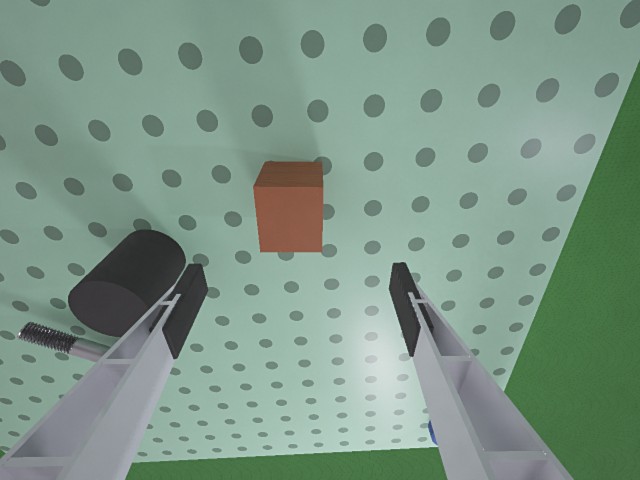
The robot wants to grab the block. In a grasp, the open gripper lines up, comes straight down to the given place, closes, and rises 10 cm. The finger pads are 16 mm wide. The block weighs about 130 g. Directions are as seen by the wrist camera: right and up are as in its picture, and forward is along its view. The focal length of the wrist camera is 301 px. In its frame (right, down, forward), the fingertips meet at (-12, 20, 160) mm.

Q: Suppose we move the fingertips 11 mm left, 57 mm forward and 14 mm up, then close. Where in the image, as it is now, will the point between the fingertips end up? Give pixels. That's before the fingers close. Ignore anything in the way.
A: (288, 247)

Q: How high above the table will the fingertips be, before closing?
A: 64 mm

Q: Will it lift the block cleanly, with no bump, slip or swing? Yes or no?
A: No
